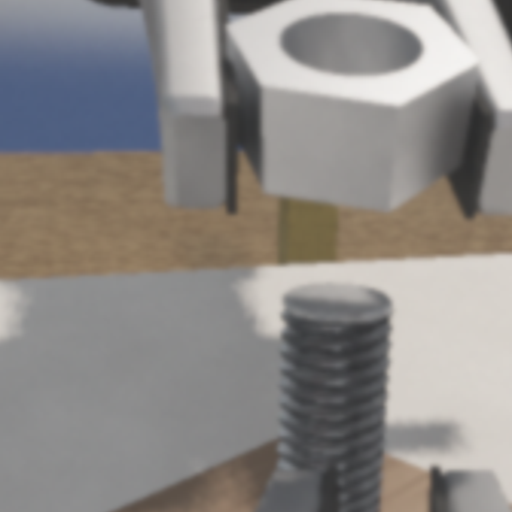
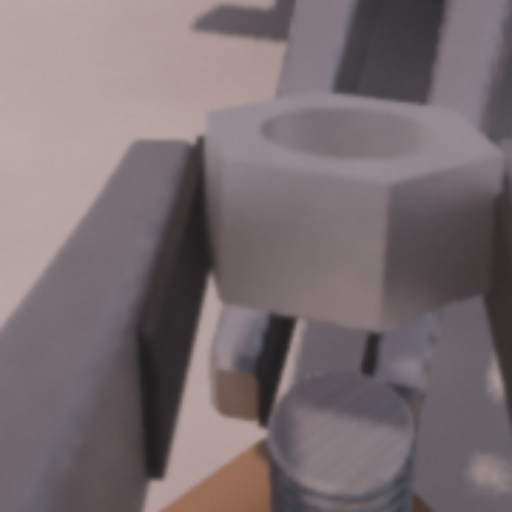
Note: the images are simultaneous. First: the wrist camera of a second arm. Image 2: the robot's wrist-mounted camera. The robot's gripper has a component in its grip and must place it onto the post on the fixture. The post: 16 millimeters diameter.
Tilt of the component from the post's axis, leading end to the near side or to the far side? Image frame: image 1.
far side
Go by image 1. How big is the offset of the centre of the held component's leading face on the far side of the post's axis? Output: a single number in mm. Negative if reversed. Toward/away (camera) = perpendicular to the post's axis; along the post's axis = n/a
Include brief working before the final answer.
Image 1: leading end at (346, 148), post at (337, 297)
Image 2: leading end at (341, 265), post at (340, 425)
Let g be the gap along the axis, d the offset away from image 1's camera, and s the offset to the right in image 1
s ≈ 0.4 mm
In image 1 it looks 18.6 mm out along the axis: 0.96 g + 0.29 d = 18.6
In image 2 it looks 14.9 mm out along the axis: 0.61 g - 0.78 d + 0.12 s = 14.9
Solving: g = 20.3 mm, d = -3.1 mm
=> -3.1
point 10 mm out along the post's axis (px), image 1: (340, 225)
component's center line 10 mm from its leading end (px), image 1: (350, 72)
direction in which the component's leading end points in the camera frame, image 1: [-0.07, 0.69, 0.72]
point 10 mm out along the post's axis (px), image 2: (340, 361)
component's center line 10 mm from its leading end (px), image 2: (347, 168)
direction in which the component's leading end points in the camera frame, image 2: [-0.05, 0.97, 0.24]
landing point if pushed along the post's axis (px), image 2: (341, 402)
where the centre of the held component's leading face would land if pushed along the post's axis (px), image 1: (340, 304)
